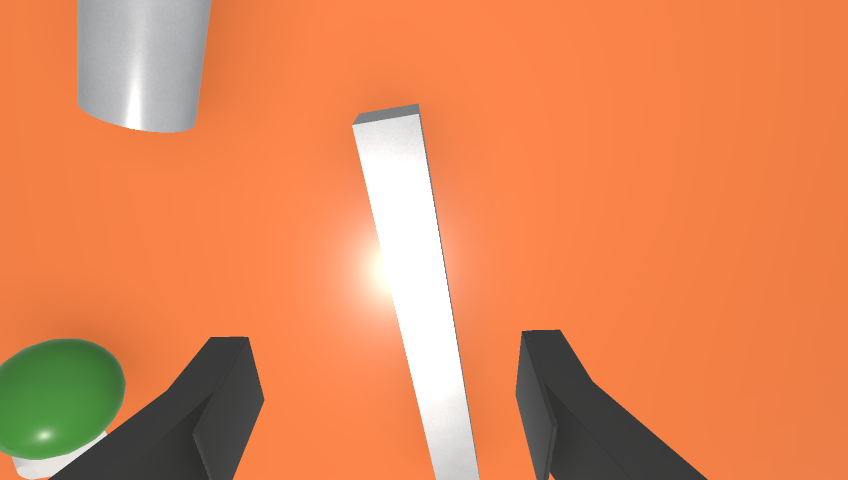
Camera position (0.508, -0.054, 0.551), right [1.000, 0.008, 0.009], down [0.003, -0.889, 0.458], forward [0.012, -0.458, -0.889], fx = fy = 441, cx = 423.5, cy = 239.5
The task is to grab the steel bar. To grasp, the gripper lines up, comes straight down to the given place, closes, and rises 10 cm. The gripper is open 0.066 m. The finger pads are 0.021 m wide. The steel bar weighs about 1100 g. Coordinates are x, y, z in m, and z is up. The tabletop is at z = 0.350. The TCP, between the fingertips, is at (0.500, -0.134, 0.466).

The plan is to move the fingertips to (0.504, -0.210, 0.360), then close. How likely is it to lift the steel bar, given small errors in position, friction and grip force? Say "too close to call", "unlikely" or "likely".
likely

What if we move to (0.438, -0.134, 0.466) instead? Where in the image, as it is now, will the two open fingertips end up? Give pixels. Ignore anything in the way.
(11, 369) and (274, 363)

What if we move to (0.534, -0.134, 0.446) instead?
(396, 319) and (619, 314)
